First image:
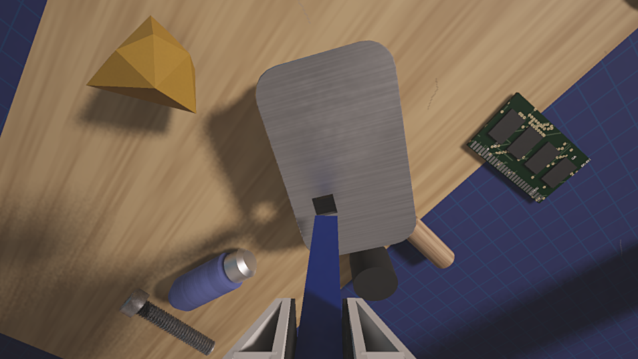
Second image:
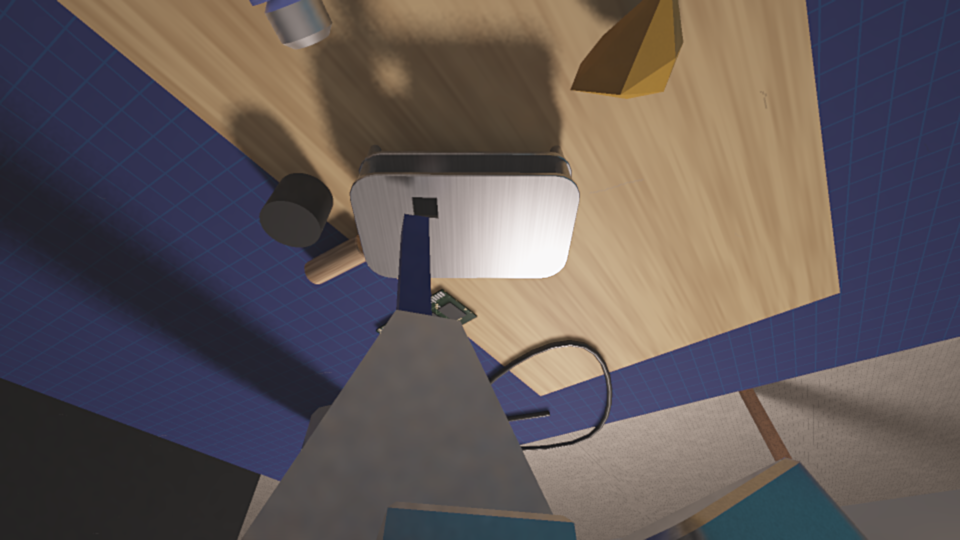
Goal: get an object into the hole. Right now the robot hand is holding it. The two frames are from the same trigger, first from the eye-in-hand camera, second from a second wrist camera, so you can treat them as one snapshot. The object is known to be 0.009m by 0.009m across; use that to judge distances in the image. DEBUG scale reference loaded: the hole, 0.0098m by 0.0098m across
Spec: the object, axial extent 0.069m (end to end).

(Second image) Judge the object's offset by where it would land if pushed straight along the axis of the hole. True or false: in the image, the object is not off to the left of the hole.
False
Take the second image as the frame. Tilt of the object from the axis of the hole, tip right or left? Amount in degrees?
left, 5°
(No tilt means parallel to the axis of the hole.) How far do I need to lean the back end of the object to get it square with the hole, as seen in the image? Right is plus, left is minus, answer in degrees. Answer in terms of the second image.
-5°
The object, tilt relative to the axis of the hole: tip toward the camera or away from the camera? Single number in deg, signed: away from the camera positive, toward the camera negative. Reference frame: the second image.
3
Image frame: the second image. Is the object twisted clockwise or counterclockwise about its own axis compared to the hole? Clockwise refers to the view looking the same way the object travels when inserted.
clockwise
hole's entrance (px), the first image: [324, 205]
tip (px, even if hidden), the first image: [326, 225]
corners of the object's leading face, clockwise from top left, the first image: [316, 215], [336, 216], [335, 233], [316, 233]
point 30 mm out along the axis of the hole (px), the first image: [325, 249]
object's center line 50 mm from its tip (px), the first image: [320, 329]
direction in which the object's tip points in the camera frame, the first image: [0.05, -0.31, 0.95]
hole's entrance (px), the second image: [425, 207]
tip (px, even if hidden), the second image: [414, 224]
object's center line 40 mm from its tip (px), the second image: [413, 304]
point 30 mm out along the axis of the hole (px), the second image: [417, 259]
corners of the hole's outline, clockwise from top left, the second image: [411, 197], [437, 197], [438, 218], [414, 218]
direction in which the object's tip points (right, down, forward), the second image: [-0.11, -0.67, 0.73]
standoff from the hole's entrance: 11 mm
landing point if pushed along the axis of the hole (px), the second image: [417, 207]
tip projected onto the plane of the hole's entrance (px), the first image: [325, 211]
